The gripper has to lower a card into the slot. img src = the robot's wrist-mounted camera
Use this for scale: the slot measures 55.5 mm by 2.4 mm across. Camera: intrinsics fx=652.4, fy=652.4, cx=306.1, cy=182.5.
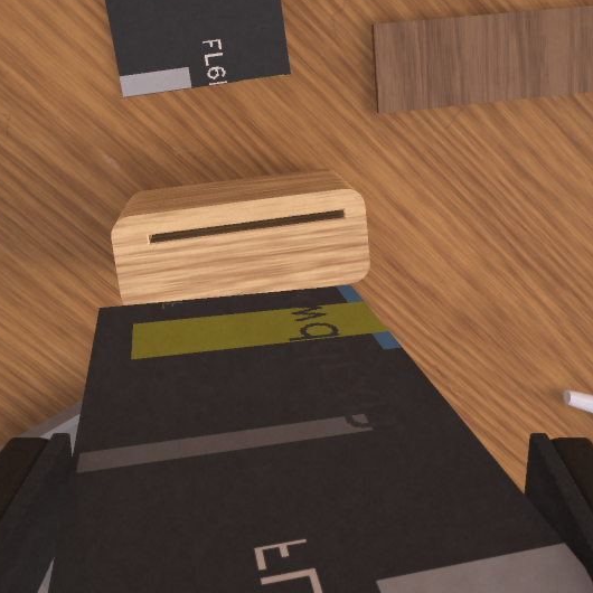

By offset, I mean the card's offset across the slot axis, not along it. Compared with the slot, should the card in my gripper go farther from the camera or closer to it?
It should go closer to the camera.
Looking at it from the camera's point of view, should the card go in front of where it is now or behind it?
front
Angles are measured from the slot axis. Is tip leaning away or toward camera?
toward
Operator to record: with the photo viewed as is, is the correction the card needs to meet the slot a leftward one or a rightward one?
Rightward
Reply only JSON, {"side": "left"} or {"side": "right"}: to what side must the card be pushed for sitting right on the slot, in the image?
{"side": "right"}
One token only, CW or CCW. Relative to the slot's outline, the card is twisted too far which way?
CW
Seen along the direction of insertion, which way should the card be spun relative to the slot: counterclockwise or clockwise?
It should be spun counterclockwise.
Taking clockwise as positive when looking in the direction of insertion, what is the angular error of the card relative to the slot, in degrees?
5.2°
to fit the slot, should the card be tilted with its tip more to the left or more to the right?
right
